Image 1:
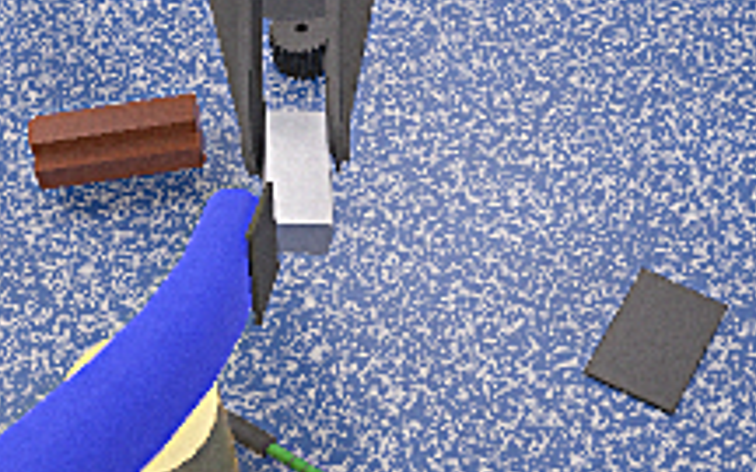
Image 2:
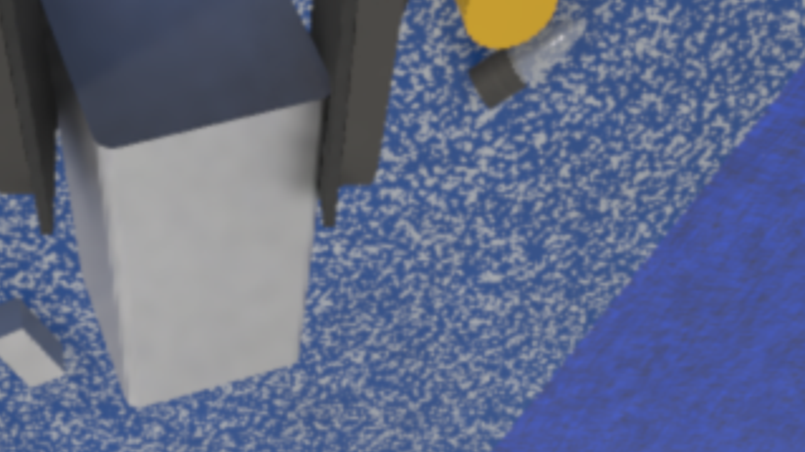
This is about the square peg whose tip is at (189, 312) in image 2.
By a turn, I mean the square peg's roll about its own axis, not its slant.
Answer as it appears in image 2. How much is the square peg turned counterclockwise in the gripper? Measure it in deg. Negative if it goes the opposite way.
16
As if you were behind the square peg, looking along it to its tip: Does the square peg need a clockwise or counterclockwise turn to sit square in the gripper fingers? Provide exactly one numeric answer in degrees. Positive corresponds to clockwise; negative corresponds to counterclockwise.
16
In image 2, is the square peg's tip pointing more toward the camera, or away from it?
Away
